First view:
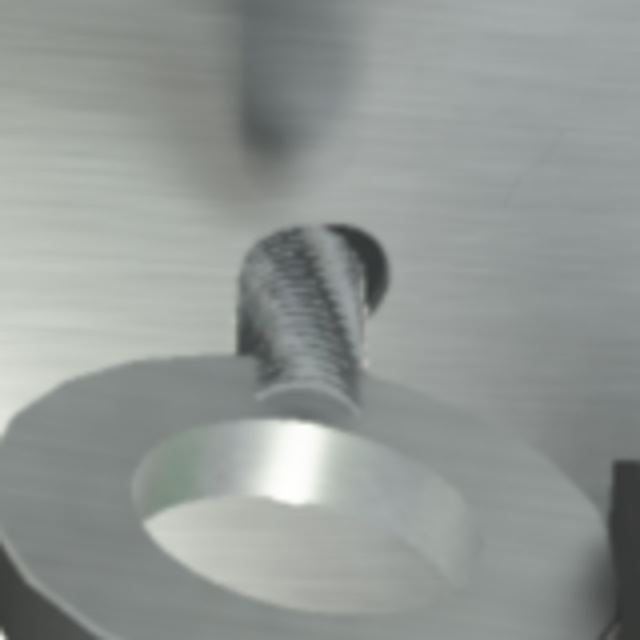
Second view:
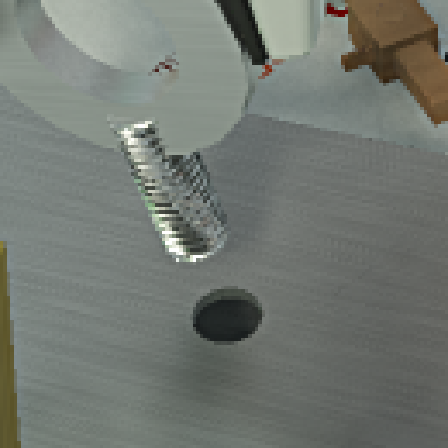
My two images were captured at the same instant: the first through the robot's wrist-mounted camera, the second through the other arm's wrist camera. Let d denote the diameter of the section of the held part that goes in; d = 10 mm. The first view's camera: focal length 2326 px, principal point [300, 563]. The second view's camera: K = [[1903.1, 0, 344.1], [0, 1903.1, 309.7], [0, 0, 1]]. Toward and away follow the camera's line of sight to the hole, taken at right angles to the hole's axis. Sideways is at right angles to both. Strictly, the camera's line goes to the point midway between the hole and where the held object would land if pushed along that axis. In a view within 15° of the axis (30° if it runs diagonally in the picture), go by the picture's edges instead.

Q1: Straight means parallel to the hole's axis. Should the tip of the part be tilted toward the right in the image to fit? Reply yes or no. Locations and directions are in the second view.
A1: no
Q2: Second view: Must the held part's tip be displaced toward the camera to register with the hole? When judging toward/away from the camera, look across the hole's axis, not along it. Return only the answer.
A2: Yes
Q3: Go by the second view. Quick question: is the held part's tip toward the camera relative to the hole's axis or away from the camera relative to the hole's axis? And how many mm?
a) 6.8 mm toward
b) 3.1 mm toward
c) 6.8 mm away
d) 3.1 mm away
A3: c
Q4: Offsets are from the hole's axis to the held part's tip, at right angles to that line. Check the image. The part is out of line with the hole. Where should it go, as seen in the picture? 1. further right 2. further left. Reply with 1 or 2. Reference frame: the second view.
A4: 1
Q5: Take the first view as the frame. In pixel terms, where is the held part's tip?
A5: [300, 278]
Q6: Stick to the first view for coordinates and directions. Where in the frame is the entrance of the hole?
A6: [330, 280]
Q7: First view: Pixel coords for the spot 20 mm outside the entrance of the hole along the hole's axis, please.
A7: [384, 398]
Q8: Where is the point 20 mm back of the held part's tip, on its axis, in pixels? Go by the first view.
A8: [300, 401]
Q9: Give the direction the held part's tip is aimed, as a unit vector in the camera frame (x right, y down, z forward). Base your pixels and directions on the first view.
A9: [0.00, -0.54, 0.84]
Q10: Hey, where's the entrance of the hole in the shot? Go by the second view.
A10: [227, 315]
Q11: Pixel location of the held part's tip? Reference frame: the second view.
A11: [197, 238]
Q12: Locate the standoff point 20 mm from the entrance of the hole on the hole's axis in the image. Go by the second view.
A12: [213, 223]
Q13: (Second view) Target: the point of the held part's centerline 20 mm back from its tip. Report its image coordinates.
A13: [154, 136]
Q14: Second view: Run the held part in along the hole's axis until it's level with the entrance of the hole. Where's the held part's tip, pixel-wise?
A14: [205, 282]
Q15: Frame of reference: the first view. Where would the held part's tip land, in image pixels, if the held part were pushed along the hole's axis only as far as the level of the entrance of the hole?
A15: [276, 224]
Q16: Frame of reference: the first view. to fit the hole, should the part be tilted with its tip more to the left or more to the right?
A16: left
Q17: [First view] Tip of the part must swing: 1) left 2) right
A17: 1
